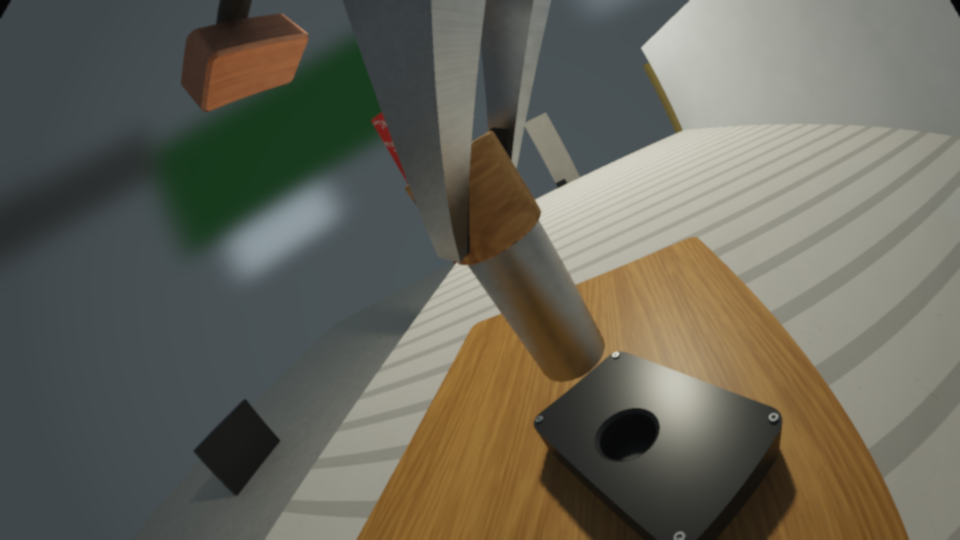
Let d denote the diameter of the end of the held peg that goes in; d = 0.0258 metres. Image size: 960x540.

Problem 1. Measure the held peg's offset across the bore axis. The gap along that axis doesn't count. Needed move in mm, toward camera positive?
-3 mm
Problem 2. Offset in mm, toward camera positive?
3 mm
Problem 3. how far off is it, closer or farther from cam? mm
closer, 3 mm
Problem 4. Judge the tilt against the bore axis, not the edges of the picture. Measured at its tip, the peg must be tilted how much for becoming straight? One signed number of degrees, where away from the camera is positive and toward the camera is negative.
-8°
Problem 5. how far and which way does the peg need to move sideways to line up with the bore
7 mm right
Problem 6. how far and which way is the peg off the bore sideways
7 mm left
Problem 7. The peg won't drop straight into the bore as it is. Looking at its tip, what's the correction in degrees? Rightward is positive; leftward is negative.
-3°
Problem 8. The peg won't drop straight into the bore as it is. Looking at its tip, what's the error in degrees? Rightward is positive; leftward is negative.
+3°
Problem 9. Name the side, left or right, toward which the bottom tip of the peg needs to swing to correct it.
left
